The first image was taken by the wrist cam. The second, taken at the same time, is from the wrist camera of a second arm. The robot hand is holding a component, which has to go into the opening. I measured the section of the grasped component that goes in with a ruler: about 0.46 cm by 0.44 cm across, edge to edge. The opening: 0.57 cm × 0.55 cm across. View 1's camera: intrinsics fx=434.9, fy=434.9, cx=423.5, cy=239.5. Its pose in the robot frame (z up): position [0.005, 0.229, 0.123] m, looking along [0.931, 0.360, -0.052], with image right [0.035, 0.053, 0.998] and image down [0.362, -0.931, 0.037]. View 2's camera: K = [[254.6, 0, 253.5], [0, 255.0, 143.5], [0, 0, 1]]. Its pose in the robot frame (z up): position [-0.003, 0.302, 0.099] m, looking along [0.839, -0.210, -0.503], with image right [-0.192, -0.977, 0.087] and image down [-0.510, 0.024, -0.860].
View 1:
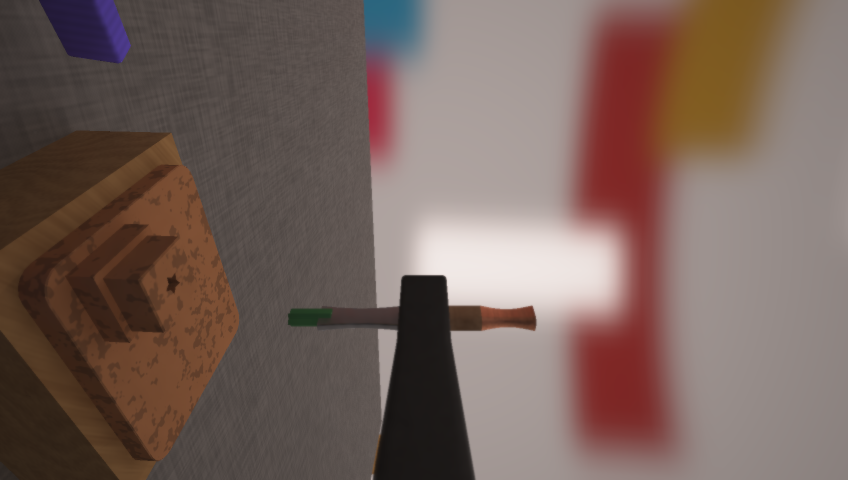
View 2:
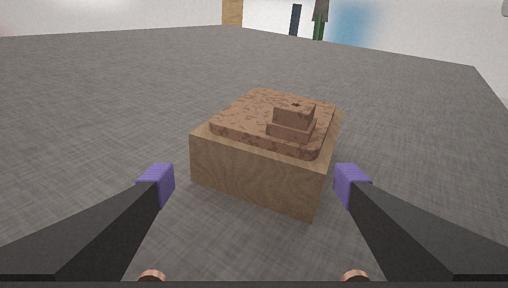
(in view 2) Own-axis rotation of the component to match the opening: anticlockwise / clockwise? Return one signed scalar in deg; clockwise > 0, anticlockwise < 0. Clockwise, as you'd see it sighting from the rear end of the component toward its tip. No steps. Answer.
0
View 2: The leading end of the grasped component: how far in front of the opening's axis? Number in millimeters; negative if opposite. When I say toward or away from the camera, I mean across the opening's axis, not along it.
-6.8
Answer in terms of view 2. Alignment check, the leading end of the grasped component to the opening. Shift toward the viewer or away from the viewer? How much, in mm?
6.8 mm toward
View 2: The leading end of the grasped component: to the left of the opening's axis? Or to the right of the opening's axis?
right
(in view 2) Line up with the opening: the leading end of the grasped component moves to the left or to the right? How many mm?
4.1 mm left
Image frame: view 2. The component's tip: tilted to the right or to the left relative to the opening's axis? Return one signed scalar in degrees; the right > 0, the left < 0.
4
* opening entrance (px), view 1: x=172, y=283
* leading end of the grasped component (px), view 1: x=289, y=318
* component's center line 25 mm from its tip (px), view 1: x=388, y=318
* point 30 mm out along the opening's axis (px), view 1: x=288, y=288
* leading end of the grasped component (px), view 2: x=317, y=40
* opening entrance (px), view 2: x=295, y=104
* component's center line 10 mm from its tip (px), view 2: x=320, y=15
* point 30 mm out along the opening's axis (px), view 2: x=307, y=40
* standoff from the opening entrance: 30.0 mm
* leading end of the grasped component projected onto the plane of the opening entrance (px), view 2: x=304, y=101
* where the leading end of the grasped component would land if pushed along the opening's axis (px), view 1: x=176, y=312
